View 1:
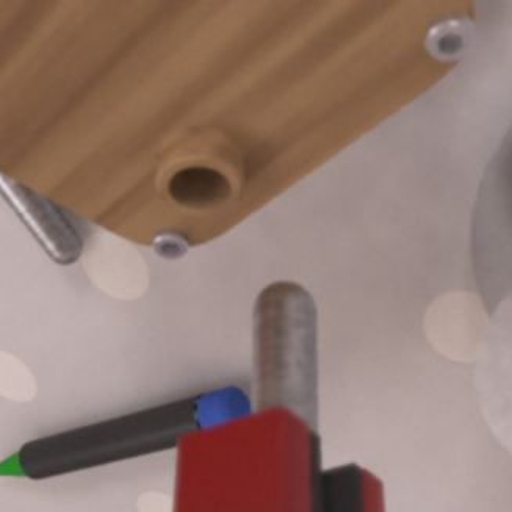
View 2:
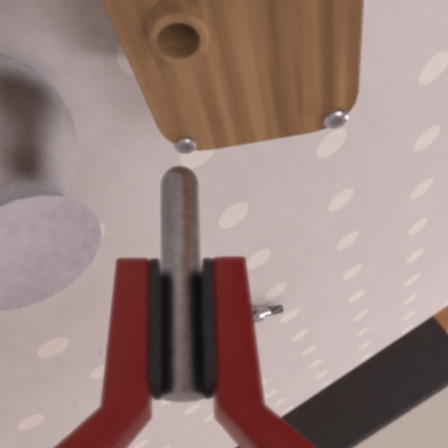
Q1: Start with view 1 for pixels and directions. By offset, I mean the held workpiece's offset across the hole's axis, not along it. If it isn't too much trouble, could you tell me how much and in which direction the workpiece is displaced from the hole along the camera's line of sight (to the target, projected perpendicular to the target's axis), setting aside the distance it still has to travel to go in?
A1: 7.5 mm toward the camera

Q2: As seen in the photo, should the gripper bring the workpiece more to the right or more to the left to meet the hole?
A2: It should bring it more to the left.

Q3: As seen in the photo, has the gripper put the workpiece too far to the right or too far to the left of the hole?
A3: It has put it too far to the right.

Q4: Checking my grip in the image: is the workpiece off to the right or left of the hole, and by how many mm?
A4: Right, 11.1 mm
